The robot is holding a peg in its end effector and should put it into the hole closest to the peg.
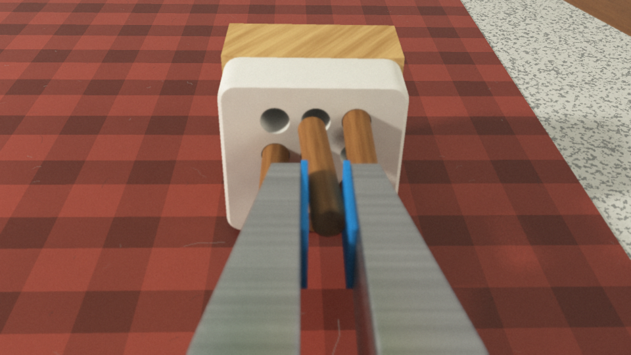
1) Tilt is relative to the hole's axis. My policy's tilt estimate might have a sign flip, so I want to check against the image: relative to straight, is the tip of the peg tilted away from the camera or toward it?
The tip is tilted away from the camera.
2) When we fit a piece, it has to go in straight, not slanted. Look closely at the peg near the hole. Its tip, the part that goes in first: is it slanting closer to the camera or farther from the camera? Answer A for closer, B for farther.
B
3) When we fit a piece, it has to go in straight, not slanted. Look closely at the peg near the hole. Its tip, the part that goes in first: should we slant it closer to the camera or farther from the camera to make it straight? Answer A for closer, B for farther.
A
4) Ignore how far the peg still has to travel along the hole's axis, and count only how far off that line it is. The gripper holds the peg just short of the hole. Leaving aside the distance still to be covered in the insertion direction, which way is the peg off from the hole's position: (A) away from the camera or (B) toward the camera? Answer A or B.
A
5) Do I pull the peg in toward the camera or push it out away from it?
Pull it in toward the camera, 0.7 mm.
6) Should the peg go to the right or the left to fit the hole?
It should go to the right.
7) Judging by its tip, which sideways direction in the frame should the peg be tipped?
Right
